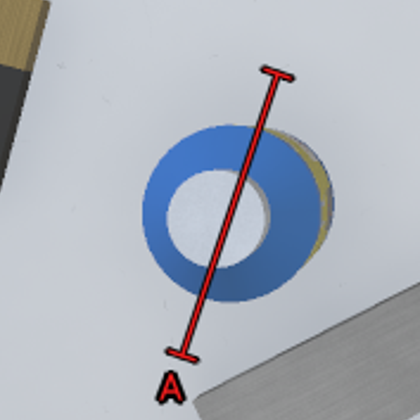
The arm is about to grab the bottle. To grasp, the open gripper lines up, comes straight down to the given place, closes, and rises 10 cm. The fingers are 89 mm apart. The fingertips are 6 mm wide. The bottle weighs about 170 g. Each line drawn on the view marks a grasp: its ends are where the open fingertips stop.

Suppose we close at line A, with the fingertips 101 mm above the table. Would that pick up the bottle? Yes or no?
Yes
